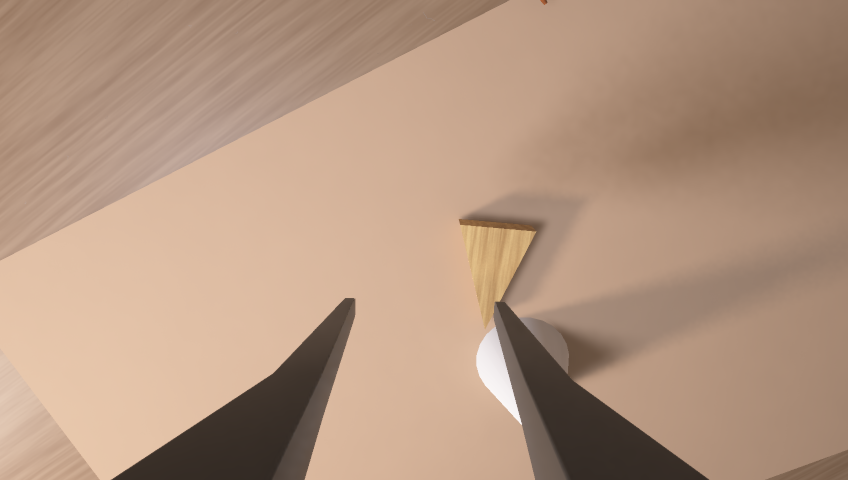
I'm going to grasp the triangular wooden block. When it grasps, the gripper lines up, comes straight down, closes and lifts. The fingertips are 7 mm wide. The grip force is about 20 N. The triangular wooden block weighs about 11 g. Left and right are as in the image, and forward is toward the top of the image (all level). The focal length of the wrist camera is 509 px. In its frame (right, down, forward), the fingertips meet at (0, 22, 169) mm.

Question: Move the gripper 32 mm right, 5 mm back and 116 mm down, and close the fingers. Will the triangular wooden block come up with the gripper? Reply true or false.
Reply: false

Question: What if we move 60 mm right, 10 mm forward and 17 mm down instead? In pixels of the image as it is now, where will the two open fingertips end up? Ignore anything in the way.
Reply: (528, 261) and (656, 264)

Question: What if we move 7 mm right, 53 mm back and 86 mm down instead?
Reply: (394, 337) and (482, 339)
